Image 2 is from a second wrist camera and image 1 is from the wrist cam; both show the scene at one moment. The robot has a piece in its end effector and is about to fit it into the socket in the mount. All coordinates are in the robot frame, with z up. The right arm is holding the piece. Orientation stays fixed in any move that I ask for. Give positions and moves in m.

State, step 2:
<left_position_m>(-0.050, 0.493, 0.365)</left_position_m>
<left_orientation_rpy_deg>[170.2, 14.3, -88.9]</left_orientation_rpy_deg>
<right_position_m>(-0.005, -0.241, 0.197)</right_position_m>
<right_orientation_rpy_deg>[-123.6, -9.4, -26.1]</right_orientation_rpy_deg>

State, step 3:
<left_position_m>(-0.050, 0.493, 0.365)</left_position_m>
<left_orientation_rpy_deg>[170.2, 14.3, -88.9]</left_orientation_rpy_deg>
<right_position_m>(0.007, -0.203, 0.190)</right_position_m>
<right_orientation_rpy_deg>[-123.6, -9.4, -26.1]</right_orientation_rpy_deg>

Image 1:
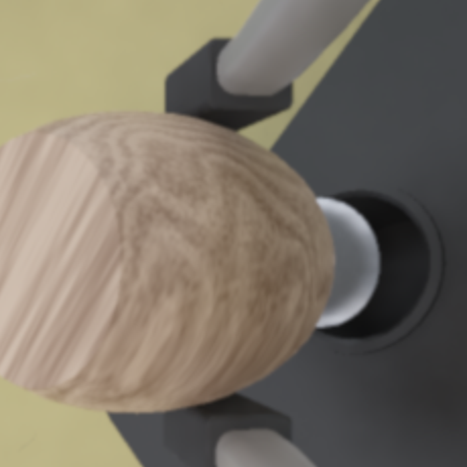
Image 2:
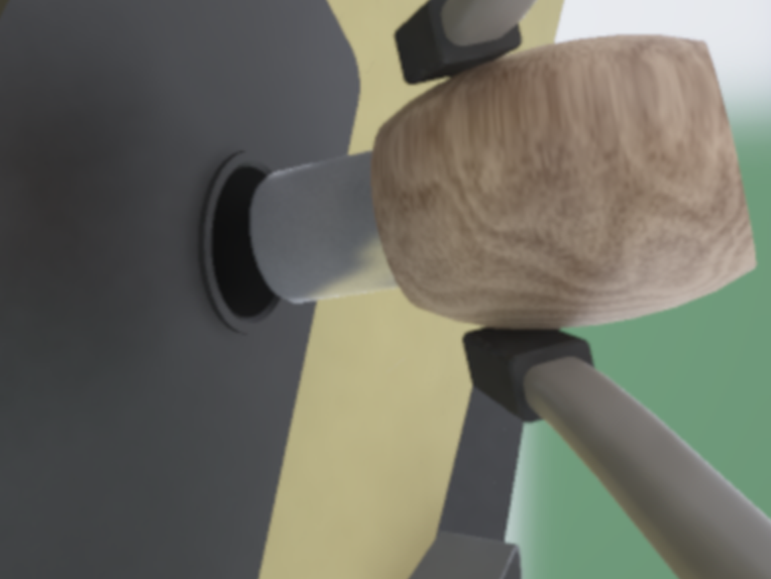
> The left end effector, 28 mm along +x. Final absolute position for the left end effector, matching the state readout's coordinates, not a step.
(-0.022, 0.493, 0.365)
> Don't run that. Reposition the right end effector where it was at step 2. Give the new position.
(-0.005, -0.241, 0.197)
